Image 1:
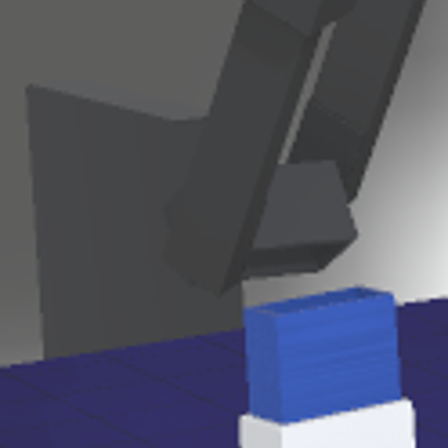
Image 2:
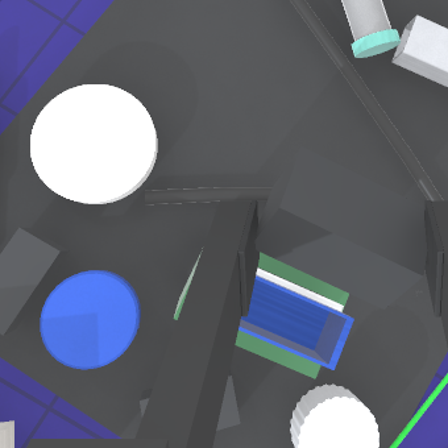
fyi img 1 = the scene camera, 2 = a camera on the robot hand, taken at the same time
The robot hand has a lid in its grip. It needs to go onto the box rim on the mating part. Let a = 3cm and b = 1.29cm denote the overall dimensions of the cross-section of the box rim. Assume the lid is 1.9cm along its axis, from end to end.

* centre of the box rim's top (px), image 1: (319, 300)
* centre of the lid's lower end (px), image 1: (272, 262)
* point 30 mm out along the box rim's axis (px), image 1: (310, 159)
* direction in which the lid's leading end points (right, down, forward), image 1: [0.28, 0.86, -0.42]
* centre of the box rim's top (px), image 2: (288, 320)
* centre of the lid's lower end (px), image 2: (326, 247)
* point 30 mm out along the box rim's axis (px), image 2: (307, 337)
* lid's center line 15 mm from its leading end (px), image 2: (353, 217)
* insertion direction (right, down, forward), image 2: [-0.20, 0.21, 0.96]
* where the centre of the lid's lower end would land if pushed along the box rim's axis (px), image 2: (322, 247)
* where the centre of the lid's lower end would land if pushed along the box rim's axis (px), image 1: (274, 288)
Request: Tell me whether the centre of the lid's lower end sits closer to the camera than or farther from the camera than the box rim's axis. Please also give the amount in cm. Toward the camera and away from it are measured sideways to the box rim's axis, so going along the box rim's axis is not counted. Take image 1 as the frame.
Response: farther, 1.65 cm
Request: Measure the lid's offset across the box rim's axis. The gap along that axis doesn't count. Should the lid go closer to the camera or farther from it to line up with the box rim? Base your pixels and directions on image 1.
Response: Closer
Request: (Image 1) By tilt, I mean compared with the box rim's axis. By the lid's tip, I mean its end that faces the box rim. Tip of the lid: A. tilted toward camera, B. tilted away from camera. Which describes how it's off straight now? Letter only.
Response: A
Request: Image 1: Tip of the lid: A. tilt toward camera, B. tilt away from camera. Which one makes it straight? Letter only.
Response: B
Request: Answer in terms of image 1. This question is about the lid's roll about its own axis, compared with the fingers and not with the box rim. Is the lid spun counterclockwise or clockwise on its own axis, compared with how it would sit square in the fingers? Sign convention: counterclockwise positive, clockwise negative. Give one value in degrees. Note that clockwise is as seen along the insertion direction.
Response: -13.6
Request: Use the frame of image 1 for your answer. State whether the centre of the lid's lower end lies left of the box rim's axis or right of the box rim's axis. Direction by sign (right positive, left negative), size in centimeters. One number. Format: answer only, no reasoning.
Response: -0.96
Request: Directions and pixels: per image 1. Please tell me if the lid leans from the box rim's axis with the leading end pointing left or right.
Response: right
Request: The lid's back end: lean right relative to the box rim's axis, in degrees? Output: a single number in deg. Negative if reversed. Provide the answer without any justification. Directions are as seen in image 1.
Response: -12.9
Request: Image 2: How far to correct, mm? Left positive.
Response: 8.2 mm
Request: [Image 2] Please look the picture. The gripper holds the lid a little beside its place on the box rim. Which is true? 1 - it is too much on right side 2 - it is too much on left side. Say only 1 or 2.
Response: 1
